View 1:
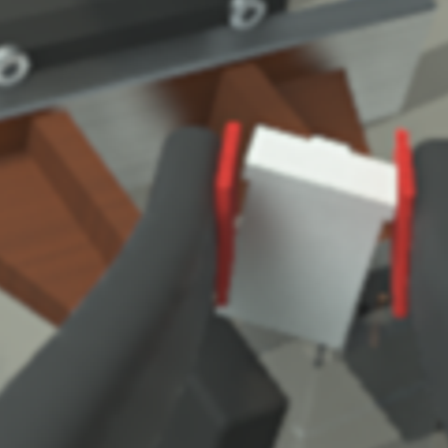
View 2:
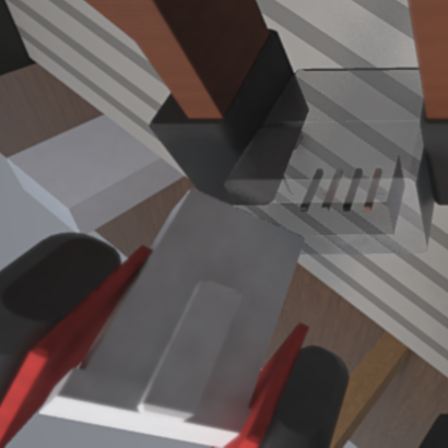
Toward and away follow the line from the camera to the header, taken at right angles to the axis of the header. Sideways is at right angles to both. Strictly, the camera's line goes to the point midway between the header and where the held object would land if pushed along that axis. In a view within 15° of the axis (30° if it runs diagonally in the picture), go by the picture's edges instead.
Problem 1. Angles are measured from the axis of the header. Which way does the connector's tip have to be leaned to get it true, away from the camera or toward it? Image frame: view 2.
Away
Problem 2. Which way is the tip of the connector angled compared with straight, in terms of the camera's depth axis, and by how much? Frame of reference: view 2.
Toward the camera, 5°
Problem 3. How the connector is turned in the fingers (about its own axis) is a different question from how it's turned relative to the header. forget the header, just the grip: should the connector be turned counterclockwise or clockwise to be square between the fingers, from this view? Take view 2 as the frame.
counterclockwise
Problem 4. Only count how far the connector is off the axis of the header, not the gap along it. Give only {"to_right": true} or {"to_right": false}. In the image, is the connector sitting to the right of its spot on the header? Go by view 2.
{"to_right": false}
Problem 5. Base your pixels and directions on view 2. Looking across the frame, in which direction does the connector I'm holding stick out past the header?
To the left.
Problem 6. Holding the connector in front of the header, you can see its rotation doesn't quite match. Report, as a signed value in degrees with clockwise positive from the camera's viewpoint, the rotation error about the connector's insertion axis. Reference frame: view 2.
+46 degrees
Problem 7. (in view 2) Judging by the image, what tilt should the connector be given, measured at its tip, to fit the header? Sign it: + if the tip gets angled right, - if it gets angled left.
3°
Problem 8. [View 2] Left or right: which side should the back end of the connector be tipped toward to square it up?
Left
